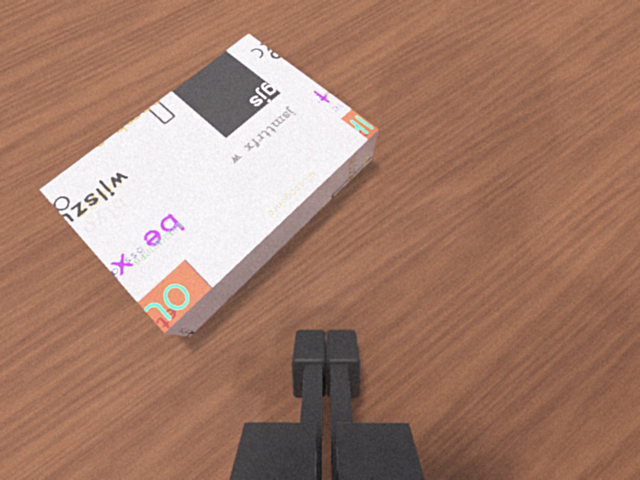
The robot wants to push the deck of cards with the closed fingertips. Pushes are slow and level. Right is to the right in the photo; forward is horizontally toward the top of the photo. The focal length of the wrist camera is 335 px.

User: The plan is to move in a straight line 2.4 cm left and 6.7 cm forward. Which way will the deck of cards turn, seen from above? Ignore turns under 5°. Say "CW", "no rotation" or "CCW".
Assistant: CCW

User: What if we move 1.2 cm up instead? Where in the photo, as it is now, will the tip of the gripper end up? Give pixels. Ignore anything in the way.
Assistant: (325, 345)

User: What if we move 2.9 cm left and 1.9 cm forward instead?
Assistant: (240, 289)

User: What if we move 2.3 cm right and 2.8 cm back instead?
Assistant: (402, 446)
